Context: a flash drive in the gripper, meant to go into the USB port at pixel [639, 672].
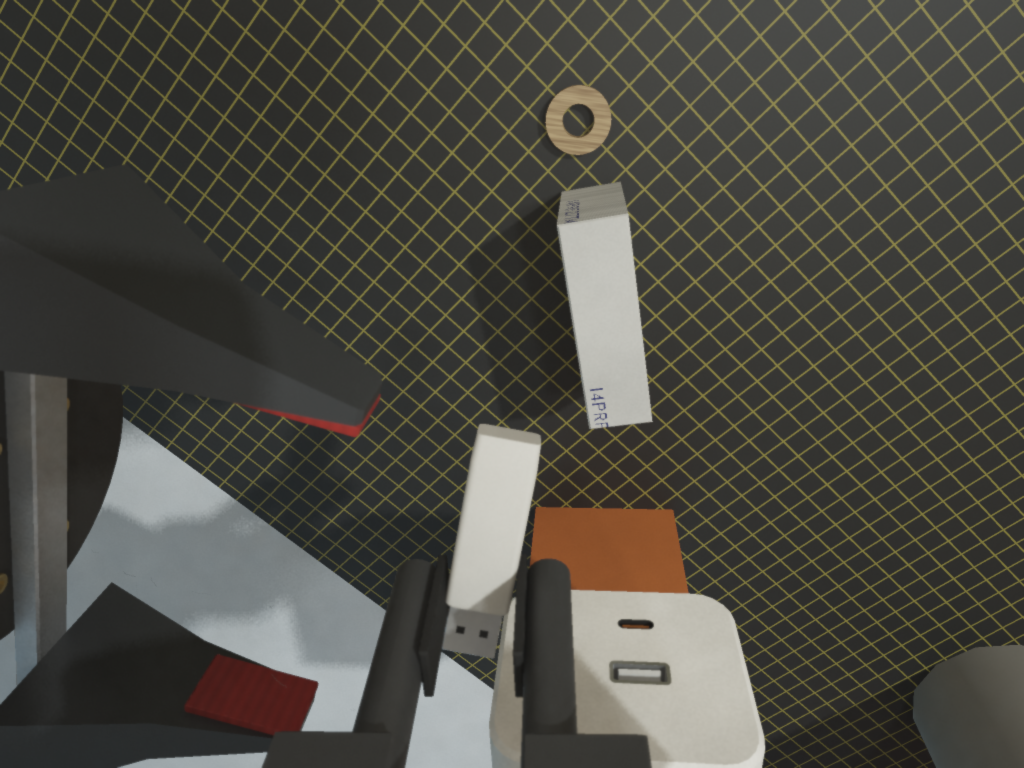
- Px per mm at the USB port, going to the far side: 3.5
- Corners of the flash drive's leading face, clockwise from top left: (443, 638), (495, 648), (494, 659), (441, 649)
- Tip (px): (468, 648)
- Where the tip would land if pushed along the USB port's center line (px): (471, 676)
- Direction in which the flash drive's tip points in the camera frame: [-0.18, 0.96, 0.20]
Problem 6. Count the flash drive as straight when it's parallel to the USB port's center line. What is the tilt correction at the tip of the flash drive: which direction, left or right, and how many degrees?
Right, 12°
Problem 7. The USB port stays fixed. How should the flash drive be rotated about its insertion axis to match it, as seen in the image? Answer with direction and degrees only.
clockwise 3 degrees
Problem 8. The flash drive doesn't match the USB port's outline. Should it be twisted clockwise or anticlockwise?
clockwise
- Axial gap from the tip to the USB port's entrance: 8.7 mm
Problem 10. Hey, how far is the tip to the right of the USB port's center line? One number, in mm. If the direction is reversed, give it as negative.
-39.2
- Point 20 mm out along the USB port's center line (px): (643, 607)
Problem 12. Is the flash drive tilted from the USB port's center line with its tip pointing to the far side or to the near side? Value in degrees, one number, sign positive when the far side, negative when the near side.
-15
